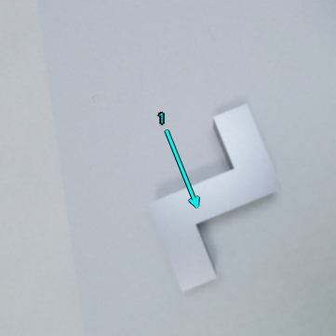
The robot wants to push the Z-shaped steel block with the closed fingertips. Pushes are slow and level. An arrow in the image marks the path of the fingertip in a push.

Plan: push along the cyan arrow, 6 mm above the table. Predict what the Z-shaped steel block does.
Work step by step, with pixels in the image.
The push goes from (166, 131) to (196, 205).
In the image, it goes mostly down.
The center of mass is at (214, 196).
The push's line passes left of the center of mass.
Pushing down, left of the center of mass, turns it counterclockwise.
Answer: It slides, and turns counterclockwise by about 15° (seen from above).
